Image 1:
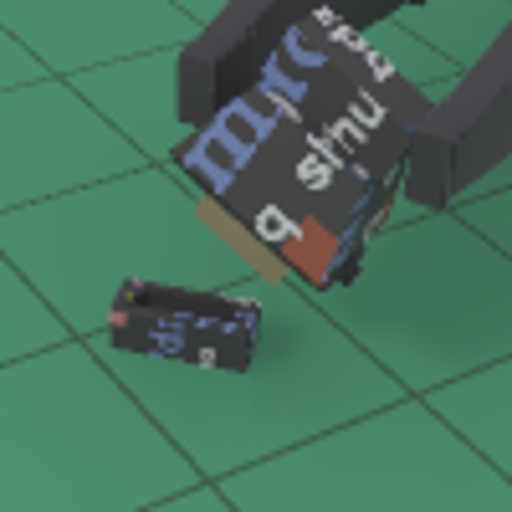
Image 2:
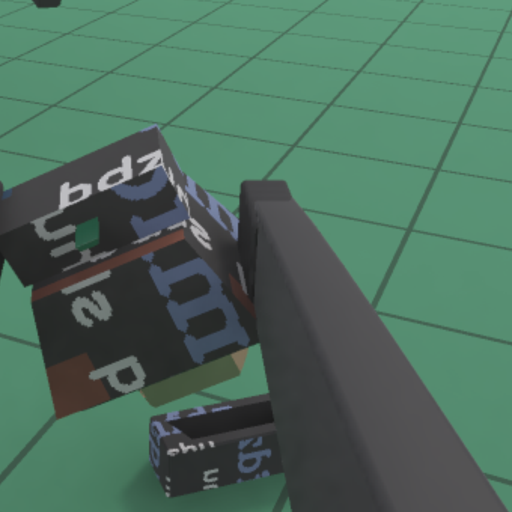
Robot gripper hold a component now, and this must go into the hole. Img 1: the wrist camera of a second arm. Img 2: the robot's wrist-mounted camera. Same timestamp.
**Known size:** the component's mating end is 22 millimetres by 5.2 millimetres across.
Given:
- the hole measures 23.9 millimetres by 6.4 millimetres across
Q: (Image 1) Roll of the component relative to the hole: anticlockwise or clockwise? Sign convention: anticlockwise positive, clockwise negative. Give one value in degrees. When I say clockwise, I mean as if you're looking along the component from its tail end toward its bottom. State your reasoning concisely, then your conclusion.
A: Across its bottom, its midline runs from x=201, y=210 to x=277, y=279
Matched to the hole, that would run from x=195, y=217 to x=282, y=271
So it's rolled about 17° clockwise
So: -17
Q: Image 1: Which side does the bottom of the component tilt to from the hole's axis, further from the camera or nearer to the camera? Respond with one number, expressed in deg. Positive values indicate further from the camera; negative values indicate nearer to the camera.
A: 7
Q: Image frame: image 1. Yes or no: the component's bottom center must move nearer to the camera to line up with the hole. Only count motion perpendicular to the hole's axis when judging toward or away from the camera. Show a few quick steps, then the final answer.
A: Image 1: bottom at x=239, y=245, hole at x=186, y=304
Image 2: bottom at x=195, y=382, hole at x=230, y=419
Let g be the gap along the axis, d the offset away from image 1's camera, and s the offset to the right in image 1
s ≈ 9.9 mm
In image 1 it looks 12.3 mm out along the axis: 0.8 g + 0.6 d - 0.01 s = 12.3
In image 2 it looks 5.9 mm out along the axis: 0.79 g - 0.49 d - 0.36 s = 5.9
Solving: g = 13.6 mm, d = 2.6 mm
So: Yes
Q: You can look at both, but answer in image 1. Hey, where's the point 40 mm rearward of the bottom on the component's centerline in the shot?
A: x=348, y=98
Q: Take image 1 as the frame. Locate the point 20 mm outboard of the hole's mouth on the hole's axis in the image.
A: x=190, y=221
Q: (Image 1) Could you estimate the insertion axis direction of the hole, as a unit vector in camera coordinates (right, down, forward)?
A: [-0.05, 0.73, 0.68]
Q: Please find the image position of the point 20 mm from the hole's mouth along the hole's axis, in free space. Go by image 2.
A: x=234, y=329
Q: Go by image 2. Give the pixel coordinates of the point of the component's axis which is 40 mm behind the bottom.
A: x=95, y=212
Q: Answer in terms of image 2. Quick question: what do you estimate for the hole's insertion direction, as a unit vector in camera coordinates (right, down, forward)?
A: [0.00, 0.93, 0.36]
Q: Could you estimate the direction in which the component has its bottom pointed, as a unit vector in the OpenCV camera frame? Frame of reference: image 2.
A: [0.44, 0.79, 0.43]
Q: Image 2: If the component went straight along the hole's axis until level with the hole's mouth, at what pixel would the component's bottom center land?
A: x=194, y=443
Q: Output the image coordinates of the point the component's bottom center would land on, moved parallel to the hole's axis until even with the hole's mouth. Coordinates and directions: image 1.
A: x=235, y=300
